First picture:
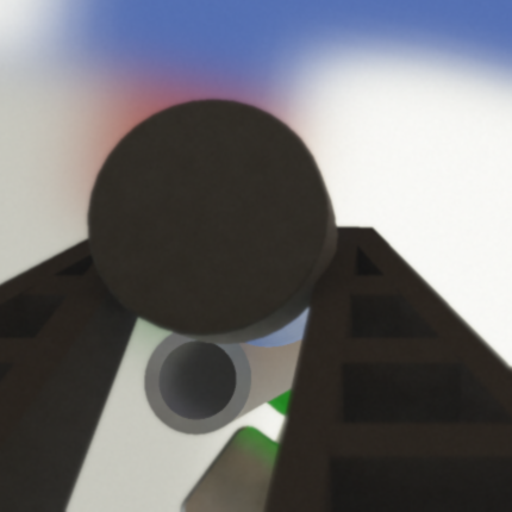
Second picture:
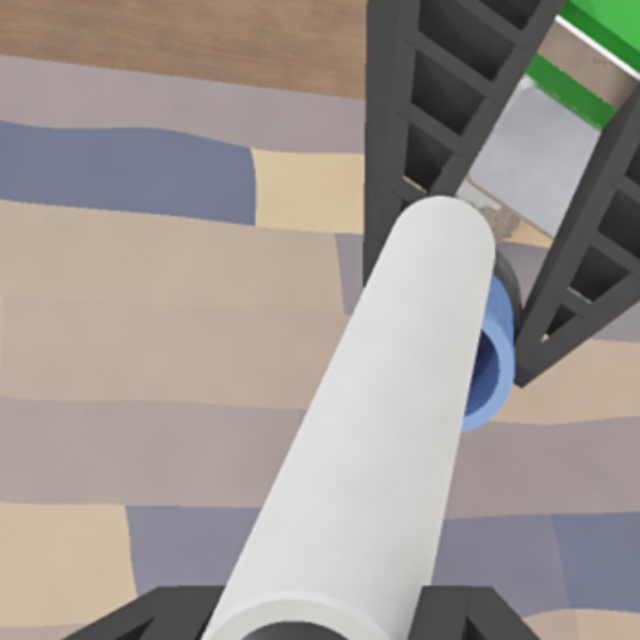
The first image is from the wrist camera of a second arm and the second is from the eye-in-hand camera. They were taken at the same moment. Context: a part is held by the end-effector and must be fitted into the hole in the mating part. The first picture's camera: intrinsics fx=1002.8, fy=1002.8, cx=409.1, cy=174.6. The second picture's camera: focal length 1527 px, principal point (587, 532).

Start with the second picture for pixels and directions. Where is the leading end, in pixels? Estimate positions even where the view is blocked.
(442, 249)
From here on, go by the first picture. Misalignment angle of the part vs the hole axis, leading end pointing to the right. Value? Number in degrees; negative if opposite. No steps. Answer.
0
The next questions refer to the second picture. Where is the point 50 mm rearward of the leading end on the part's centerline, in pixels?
(399, 381)
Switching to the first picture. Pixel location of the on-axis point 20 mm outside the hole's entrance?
(289, 293)
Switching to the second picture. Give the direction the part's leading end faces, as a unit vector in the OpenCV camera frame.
[0.00, -0.42, 0.91]
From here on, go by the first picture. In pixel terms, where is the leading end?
(197, 379)
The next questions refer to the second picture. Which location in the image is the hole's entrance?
(445, 368)
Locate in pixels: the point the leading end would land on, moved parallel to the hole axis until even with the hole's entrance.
(442, 248)
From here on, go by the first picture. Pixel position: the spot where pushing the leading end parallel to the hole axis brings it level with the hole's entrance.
(196, 379)
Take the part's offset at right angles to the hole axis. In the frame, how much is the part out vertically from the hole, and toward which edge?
13 mm, toward the bottom edge
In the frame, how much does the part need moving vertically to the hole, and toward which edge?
13 mm, toward the top edge
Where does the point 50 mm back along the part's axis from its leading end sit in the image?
(257, 363)
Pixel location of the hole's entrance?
(270, 275)
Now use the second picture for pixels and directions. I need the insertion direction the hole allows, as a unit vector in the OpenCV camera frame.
[-0.06, -0.36, 0.93]
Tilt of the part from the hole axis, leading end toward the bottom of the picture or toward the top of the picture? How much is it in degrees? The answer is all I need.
up, 4°
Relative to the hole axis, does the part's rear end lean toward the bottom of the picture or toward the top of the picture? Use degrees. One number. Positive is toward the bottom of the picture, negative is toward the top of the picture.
4
